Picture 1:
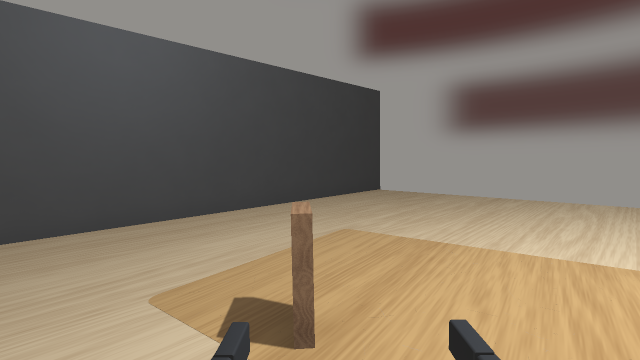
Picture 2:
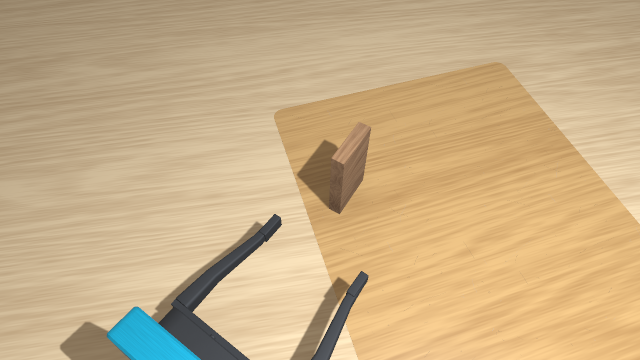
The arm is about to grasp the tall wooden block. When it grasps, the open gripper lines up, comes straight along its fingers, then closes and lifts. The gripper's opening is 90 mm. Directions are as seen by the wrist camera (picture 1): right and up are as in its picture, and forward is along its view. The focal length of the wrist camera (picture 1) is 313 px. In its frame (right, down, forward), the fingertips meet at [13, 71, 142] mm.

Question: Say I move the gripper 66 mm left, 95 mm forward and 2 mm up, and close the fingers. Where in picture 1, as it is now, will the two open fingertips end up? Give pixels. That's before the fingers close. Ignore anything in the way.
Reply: [190, 271] and [308, 270]

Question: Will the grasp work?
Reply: No.

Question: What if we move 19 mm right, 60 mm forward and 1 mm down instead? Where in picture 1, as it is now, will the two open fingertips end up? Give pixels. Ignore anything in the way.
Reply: [300, 292] and [440, 290]

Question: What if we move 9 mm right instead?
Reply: [269, 337] and [467, 335]

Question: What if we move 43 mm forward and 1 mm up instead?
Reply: [266, 299] and [418, 297]

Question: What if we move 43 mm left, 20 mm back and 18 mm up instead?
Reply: [128, 317] and [358, 314]
